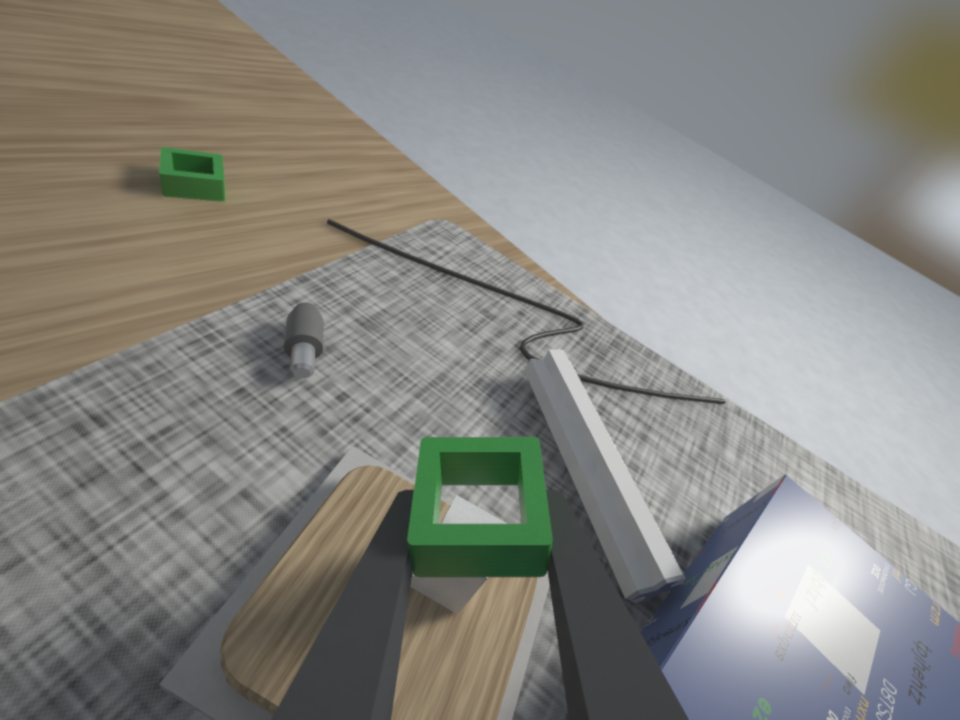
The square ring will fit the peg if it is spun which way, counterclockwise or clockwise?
clockwise
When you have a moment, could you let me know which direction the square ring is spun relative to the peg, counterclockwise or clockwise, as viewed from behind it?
Counterclockwise
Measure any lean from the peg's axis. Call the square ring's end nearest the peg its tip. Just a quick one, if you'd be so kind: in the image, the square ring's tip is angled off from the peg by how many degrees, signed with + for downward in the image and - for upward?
+6°
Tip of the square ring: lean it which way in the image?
Left
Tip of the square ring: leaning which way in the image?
Right
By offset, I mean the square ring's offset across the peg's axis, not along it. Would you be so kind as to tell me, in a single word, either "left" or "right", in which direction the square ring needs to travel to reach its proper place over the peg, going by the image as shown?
right
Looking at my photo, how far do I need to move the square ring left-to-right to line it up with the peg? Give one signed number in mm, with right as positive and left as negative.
+2.0 mm
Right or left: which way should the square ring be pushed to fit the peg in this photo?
It should be pushed to the right.
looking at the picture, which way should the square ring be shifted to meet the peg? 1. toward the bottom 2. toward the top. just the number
2
